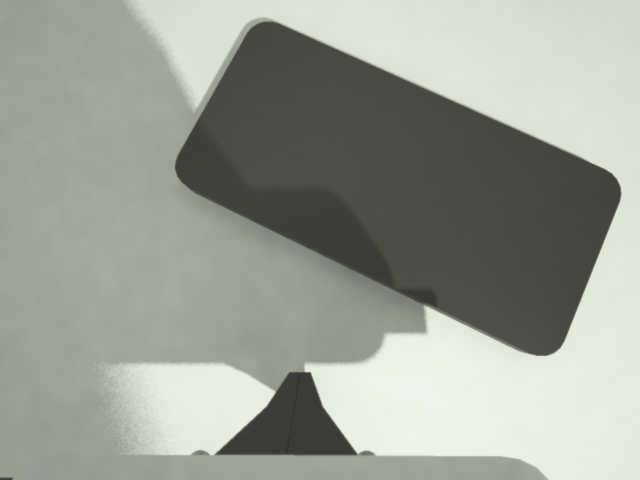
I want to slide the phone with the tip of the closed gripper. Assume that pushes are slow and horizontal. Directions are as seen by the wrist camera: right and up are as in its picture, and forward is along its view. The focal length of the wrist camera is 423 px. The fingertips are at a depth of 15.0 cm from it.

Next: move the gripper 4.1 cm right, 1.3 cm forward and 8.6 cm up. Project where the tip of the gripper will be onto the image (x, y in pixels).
(408, 153)

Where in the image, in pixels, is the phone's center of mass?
(394, 181)

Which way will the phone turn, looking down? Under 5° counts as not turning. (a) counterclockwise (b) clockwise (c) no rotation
c
